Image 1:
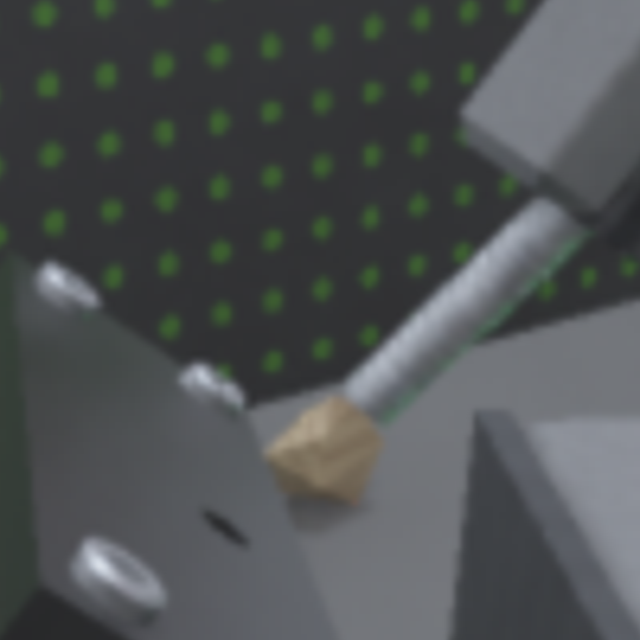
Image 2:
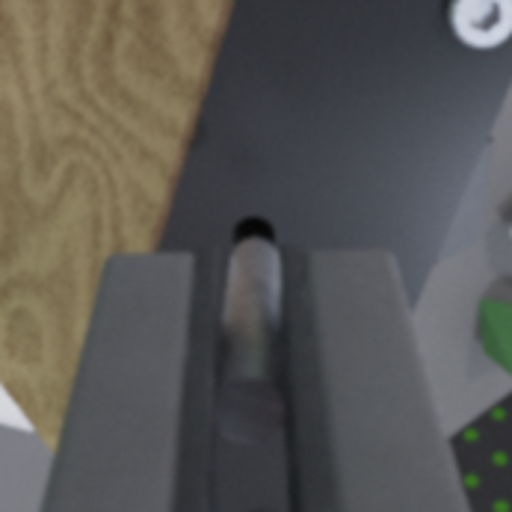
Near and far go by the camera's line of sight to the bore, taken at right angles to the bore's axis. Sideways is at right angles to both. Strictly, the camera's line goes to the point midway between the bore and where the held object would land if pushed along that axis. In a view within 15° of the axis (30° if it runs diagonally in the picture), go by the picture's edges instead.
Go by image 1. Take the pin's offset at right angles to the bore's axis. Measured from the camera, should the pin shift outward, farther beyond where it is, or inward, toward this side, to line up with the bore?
Outward
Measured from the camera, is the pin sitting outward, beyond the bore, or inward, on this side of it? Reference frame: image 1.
Inward
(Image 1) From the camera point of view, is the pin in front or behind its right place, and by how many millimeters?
In front, 2.8 mm
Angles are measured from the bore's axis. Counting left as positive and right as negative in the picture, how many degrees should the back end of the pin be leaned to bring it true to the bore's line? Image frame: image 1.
7.0°
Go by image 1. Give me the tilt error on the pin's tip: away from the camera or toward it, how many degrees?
Away from the camera, 6.9°
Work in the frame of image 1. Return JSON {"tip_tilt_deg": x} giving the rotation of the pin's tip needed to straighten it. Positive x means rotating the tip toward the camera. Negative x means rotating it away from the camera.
{"tip_tilt_deg": 6.9}
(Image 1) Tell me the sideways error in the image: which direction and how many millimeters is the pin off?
Right, 2.2 mm
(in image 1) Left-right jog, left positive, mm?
2.2 mm
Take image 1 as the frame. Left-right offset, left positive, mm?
-2.2 mm
